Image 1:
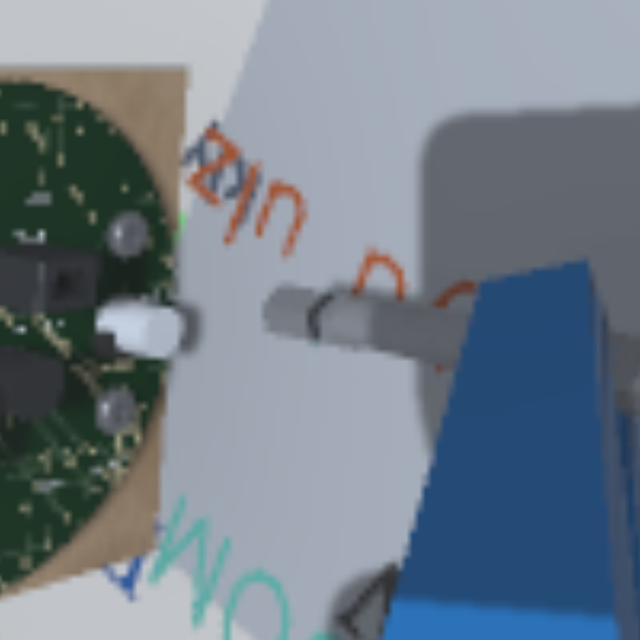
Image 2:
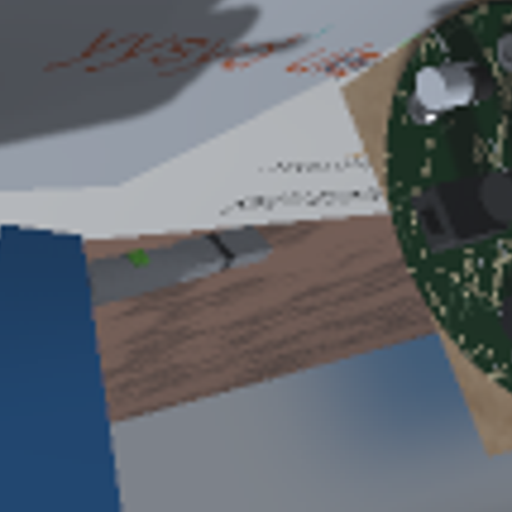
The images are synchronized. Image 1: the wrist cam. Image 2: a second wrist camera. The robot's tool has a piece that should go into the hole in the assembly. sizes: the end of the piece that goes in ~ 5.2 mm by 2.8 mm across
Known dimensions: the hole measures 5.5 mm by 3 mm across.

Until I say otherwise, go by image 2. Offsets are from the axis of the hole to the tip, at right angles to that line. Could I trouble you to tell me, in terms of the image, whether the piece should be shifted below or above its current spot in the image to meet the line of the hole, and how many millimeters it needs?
Below, 2.0 mm
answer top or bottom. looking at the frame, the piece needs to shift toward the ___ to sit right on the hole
bottom
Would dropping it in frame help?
Yes
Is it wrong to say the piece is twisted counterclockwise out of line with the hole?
No
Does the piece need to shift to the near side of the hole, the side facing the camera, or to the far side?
near
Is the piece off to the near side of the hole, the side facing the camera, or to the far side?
far
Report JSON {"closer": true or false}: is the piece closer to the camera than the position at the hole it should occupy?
{"closer": false}
